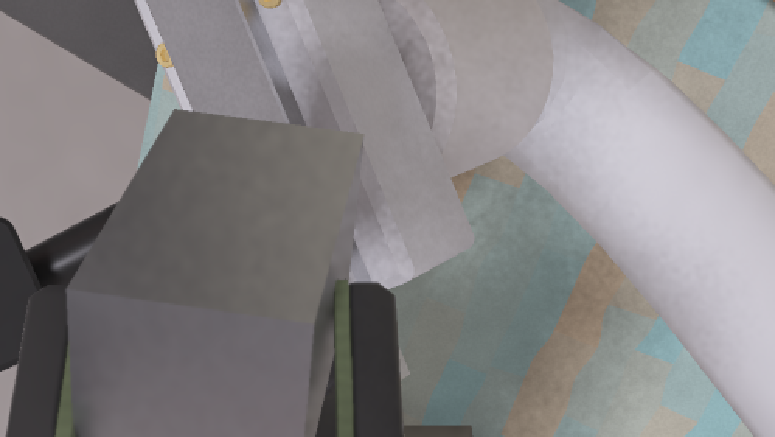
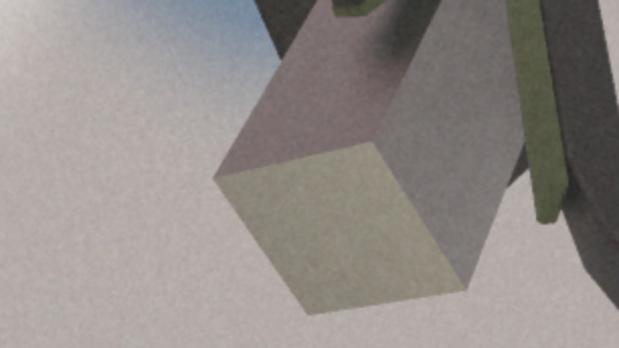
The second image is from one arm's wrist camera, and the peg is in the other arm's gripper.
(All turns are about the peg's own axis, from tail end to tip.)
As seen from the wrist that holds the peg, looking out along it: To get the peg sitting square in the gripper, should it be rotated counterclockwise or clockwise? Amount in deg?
4.5° counterclockwise
